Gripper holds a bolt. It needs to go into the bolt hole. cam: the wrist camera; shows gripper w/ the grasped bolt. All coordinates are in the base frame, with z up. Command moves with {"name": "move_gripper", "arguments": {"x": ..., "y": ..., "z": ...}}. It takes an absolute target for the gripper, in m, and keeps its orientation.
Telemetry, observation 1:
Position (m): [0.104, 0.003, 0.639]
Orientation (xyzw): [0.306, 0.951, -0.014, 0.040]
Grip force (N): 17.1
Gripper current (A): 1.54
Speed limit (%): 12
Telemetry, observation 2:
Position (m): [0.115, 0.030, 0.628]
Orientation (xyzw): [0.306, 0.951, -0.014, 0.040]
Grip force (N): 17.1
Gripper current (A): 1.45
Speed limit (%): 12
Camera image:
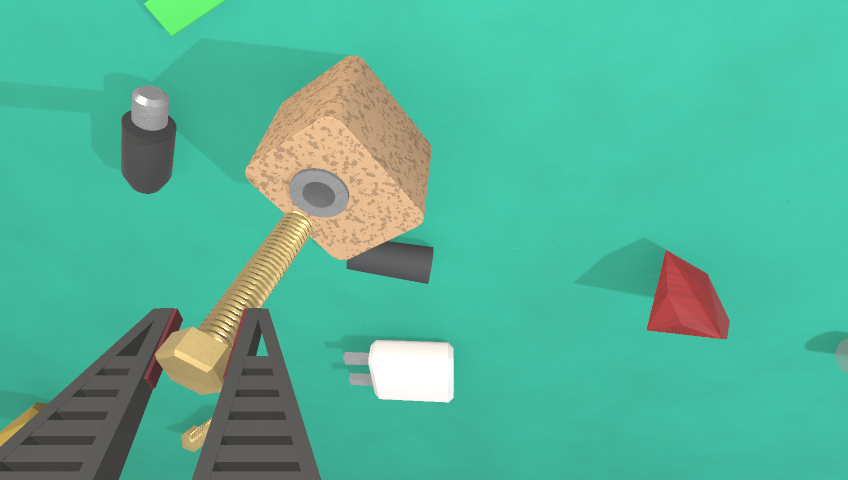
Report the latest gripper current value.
1.45 A
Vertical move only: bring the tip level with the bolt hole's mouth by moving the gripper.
{"name": "move_gripper", "arguments": {"x": 0.115, "y": 0.030, "z": 0.614}}
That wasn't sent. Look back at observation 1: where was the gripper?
[0.104, 0.003, 0.639]
